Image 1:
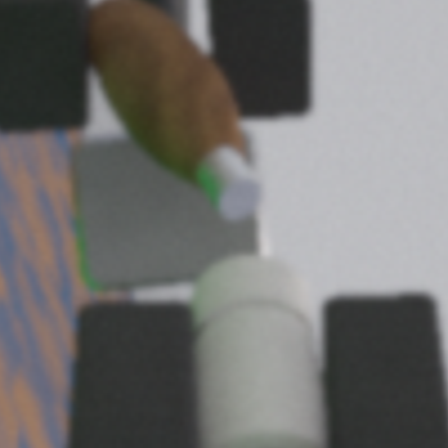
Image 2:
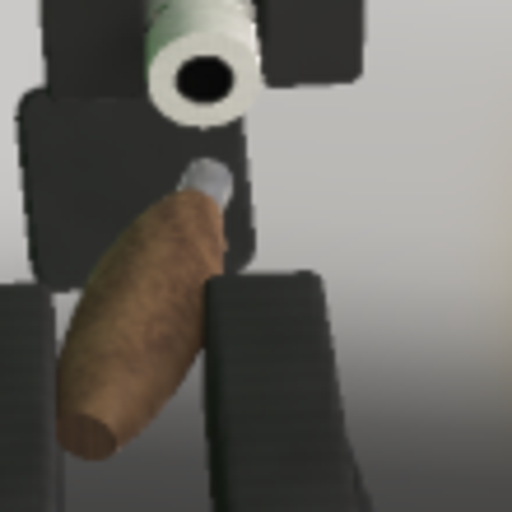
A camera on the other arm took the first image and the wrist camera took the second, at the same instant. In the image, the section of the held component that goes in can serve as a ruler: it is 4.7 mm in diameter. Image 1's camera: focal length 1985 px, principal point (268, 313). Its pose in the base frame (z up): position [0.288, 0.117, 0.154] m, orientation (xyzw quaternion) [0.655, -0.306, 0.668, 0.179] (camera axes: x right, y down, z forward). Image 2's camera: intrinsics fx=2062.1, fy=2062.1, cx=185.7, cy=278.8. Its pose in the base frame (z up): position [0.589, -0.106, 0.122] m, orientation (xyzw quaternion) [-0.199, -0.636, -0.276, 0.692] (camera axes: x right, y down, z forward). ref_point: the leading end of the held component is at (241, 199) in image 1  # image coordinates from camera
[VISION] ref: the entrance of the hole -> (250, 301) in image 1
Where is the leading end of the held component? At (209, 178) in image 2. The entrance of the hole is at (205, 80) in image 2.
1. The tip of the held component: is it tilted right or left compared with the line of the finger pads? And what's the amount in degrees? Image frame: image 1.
20° right
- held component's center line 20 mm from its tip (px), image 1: (162, 88)

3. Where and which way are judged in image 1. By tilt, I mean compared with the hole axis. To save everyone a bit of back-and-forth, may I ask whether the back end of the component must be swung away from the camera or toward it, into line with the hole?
Away
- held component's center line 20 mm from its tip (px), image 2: (143, 317)
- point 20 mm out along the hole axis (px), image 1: (237, 172)
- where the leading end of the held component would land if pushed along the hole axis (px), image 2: (204, 116)
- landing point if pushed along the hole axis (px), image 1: (247, 265)

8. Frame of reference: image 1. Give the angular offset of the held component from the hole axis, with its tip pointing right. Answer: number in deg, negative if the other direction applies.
20
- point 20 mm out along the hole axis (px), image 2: (217, 209)

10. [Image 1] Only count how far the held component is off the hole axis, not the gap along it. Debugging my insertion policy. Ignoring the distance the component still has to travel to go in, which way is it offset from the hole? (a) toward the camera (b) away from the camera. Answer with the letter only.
a

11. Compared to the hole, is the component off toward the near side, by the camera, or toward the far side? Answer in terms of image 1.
Toward the near side, 4.2 mm.
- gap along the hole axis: 9.9 mm
